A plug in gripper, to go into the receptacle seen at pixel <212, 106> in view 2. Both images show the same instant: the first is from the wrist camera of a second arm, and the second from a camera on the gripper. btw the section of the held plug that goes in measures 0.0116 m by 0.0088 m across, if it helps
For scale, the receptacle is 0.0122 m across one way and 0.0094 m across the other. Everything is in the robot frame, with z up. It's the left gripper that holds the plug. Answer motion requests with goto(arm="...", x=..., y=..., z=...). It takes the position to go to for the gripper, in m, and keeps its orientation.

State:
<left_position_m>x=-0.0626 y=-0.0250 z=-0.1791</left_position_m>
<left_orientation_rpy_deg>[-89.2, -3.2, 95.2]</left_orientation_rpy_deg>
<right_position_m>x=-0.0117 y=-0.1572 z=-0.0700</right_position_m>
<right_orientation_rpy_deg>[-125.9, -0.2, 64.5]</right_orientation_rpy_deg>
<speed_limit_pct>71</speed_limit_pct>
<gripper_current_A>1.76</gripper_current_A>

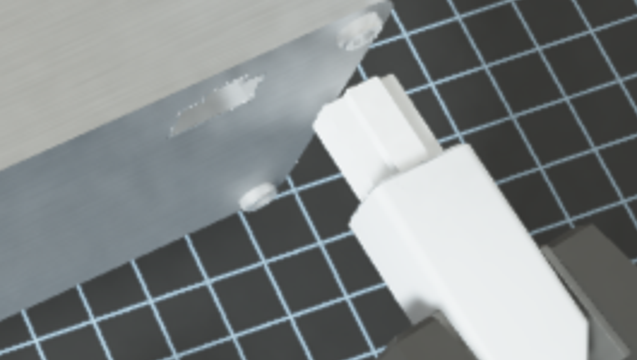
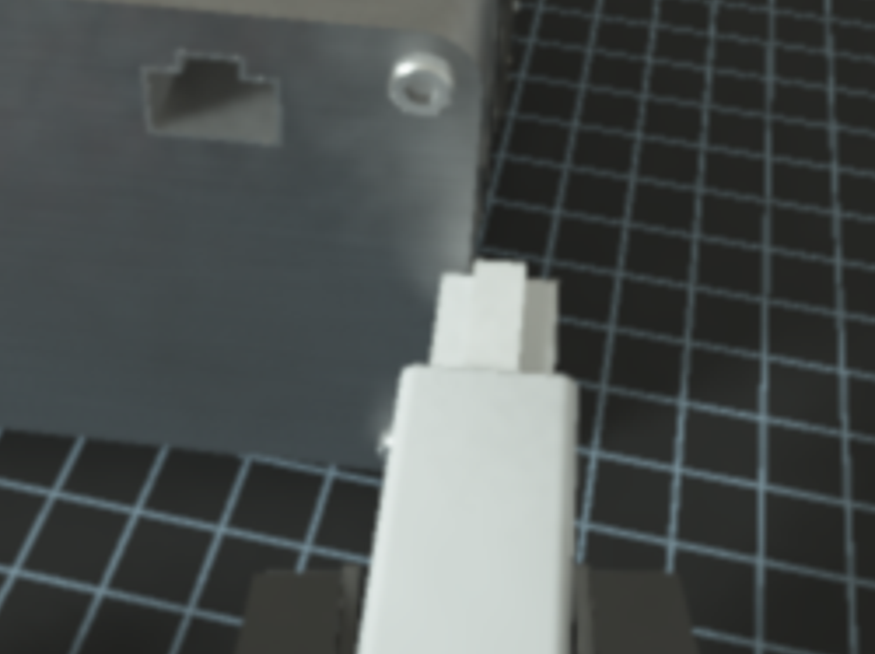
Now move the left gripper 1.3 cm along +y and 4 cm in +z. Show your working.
Now at x=-0.0626 y=-0.0250 z=-0.1791
Move by x=0.0000 y=0.0130 z=0.0400
x: -0.0626 + 0.0000 = -0.0626
y: -0.0250 + 0.0130 = -0.0120
z: -0.1791 + 0.0400 = -0.1391
Answer: goto(arm="left", x=-0.0626, y=-0.0120, z=-0.1391)
